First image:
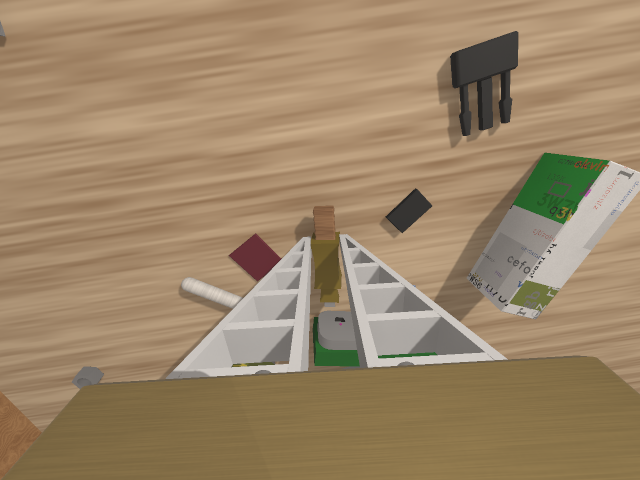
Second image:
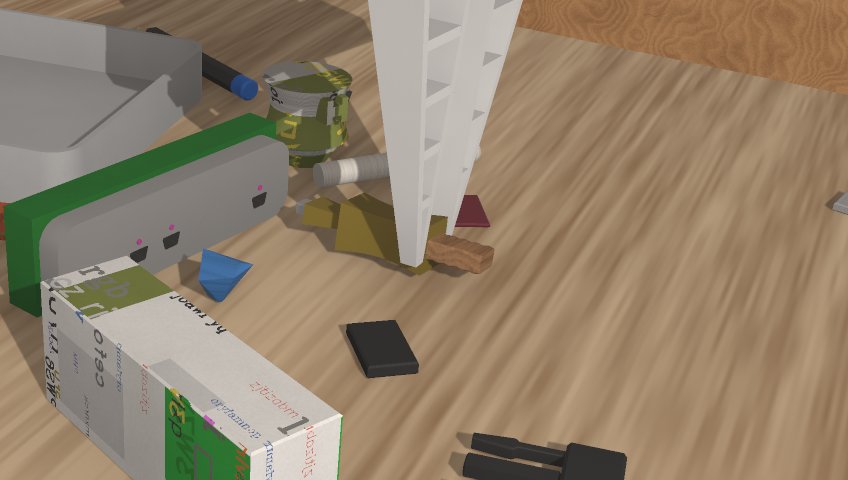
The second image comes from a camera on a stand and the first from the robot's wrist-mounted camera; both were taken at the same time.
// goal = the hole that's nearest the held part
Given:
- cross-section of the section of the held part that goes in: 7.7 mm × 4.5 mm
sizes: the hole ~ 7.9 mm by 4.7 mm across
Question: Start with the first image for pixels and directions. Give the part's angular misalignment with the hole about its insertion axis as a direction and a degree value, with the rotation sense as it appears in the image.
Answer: clockwise 9 deg
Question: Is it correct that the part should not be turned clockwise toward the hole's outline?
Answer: Yes
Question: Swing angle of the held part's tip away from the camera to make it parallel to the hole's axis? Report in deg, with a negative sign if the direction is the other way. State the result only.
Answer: -2
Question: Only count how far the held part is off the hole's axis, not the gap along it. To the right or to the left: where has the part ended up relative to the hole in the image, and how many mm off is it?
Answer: To the left, 8.4 mm
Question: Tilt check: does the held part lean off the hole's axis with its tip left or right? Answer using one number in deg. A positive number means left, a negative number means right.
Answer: -9
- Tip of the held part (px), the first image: (330, 305)
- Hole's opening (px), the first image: (339, 319)
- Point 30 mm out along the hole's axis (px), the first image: (345, 285)
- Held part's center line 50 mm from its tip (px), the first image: (325, 242)
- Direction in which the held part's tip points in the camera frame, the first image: [0.07, 0.90, 0.42]
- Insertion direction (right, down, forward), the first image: [-0.09, 0.91, 0.41]
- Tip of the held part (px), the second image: (300, 206)
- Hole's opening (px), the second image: (259, 200)
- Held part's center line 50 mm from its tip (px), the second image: (425, 243)
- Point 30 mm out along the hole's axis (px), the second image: (324, 227)
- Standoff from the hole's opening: 12.1 mm
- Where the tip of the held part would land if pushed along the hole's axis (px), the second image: (274, 195)
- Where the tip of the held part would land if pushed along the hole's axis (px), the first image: (328, 318)
